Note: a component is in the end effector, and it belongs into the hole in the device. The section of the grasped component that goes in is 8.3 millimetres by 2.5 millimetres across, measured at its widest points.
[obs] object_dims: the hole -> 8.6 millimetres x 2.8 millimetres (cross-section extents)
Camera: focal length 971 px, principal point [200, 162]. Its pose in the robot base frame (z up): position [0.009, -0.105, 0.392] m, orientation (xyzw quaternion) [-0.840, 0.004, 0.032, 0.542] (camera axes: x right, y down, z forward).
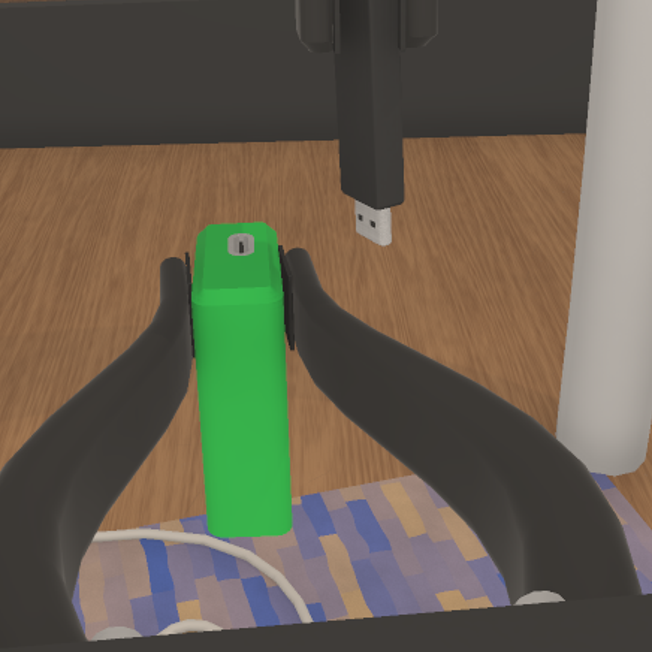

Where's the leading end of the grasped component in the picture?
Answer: [373, 237]
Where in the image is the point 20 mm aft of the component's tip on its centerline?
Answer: [369, 121]
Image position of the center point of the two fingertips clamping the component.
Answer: [364, 43]
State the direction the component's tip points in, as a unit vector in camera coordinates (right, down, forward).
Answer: [0.09, 0.95, 0.31]
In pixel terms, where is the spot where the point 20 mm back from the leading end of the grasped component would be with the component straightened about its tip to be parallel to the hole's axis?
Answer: [372, 120]
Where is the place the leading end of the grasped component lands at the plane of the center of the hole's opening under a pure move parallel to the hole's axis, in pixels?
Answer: [374, 287]
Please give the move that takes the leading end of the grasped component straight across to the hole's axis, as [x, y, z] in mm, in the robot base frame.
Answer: [-22.2, 20.7, -2.4]
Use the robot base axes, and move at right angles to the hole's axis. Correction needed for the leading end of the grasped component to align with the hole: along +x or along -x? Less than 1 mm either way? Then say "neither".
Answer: -x
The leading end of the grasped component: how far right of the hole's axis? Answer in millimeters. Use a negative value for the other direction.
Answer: 23
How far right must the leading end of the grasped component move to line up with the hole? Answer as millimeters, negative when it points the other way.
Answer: -23
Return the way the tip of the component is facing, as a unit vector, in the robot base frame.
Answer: [0.04, -0.11, -0.99]
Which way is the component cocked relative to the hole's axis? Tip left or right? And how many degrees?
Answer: 1.7° right
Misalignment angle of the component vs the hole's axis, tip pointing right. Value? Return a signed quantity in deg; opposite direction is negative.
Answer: 1.7
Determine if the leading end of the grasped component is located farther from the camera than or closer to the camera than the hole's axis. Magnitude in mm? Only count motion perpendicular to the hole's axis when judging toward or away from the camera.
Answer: 20 mm closer
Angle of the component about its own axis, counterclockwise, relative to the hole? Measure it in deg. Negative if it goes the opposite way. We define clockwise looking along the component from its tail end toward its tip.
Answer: 26.0
